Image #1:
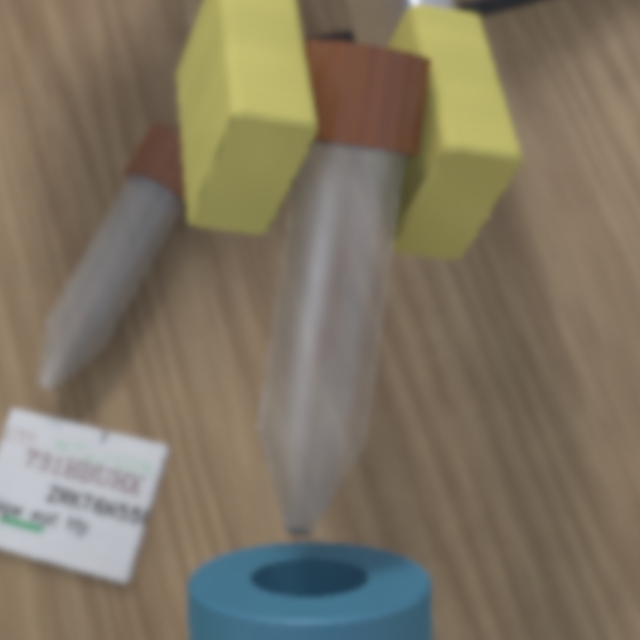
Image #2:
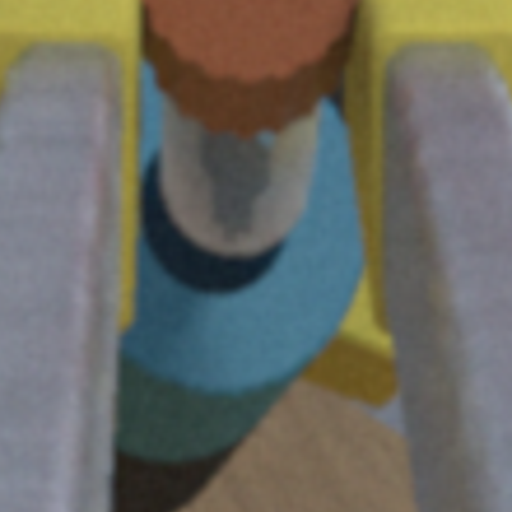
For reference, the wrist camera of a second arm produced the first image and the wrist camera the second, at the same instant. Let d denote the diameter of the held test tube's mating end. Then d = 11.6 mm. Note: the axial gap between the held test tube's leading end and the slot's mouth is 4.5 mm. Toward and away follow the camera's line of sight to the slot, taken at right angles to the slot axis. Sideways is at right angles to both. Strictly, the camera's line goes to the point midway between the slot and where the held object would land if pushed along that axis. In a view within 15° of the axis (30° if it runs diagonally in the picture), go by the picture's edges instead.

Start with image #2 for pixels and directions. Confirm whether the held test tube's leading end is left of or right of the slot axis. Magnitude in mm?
right, 1.4 mm
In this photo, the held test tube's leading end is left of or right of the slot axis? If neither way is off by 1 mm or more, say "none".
right
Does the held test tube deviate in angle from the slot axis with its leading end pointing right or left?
right
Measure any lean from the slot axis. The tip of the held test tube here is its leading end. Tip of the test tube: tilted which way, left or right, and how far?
8° to the right
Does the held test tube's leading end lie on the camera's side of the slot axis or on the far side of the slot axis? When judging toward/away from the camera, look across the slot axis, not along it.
camera's side
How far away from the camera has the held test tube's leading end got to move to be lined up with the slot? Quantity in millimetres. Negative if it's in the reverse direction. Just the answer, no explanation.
0.8
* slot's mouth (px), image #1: [309, 577]
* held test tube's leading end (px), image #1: [298, 531]
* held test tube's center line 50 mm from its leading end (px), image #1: [362, 72]
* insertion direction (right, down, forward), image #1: [0.01, 1.00, 0.00]
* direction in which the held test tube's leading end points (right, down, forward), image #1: [-0.14, 0.99, -0.04]
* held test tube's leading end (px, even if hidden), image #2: [233, 209]
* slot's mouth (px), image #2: [214, 205]
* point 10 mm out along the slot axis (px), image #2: [236, 168]
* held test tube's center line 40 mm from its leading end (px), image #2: [245, 28]
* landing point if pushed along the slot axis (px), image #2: [223, 225]
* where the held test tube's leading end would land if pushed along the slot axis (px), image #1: [298, 573]
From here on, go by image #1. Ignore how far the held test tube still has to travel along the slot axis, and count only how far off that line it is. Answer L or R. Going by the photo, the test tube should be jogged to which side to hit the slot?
R
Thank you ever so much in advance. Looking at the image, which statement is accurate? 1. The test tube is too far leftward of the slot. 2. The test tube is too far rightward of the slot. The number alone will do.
1
